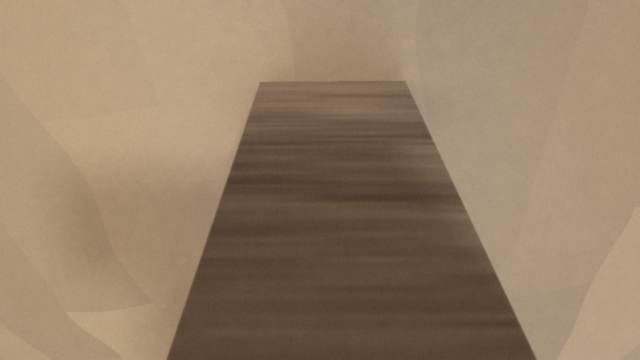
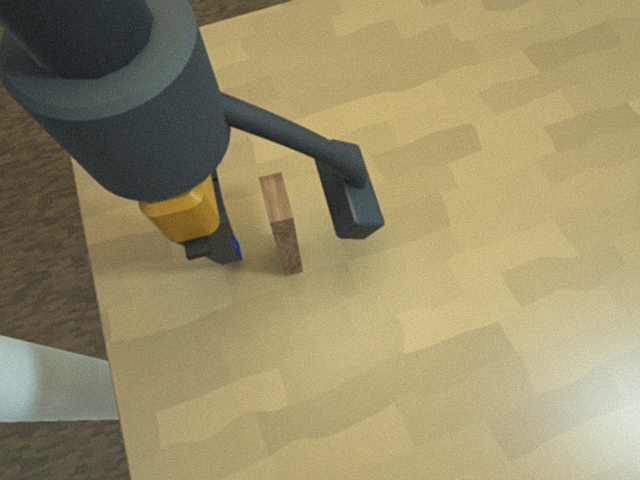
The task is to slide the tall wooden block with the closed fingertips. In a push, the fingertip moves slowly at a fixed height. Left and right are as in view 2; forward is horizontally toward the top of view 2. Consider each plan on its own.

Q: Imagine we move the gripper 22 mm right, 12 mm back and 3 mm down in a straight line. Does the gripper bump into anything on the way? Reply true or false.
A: false

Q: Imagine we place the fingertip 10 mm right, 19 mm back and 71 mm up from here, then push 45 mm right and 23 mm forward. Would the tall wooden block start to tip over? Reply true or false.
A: true

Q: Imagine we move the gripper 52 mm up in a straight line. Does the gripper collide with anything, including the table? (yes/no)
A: no

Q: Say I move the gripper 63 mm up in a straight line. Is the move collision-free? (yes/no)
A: yes
